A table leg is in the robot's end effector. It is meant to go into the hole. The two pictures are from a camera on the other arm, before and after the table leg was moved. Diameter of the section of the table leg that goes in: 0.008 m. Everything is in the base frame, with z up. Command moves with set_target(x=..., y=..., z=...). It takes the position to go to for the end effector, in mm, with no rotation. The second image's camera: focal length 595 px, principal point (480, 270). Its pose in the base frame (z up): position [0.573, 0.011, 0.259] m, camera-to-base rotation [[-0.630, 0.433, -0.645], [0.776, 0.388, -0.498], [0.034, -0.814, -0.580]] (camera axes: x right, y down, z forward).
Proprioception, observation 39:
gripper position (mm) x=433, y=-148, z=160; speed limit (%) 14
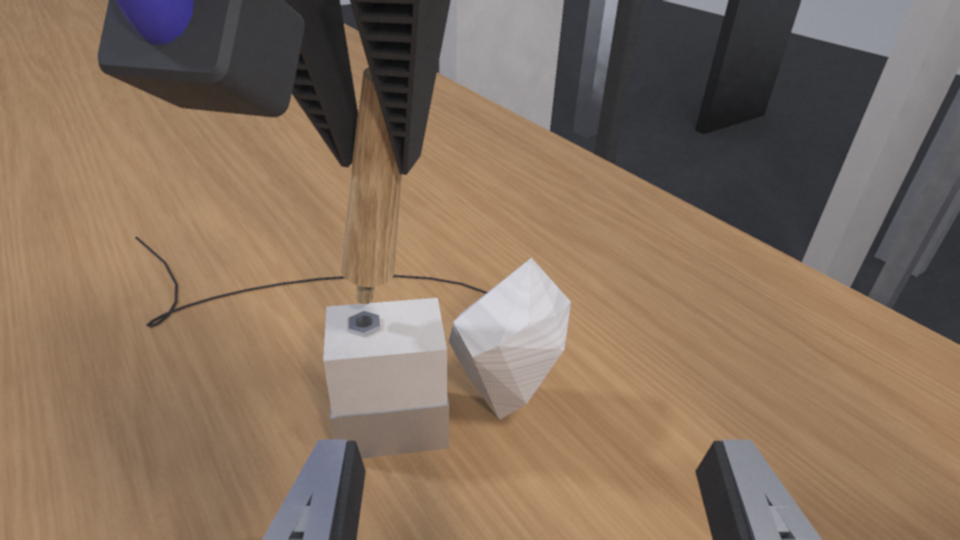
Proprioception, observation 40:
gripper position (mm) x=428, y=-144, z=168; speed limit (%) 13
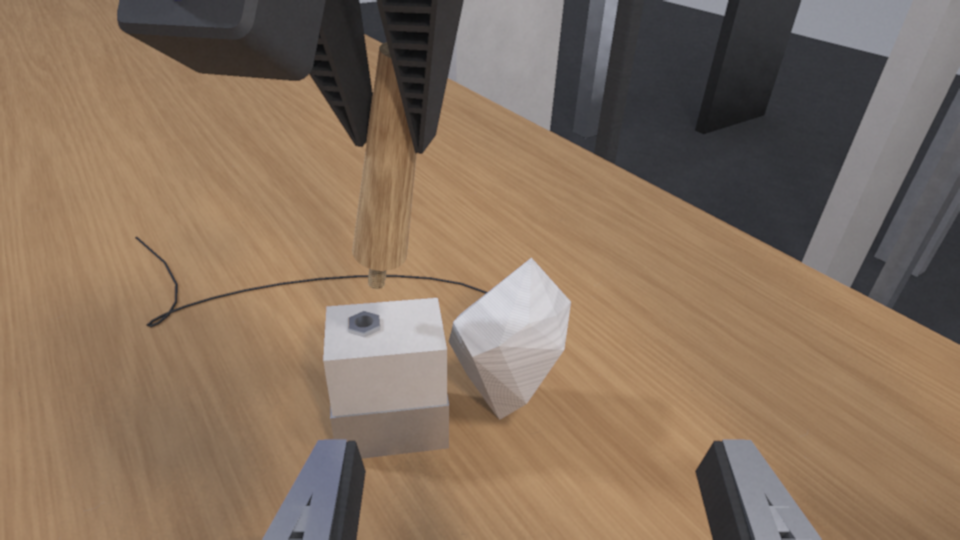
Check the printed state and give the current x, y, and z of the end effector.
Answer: x=428, y=-144, z=168

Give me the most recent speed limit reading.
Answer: 13%
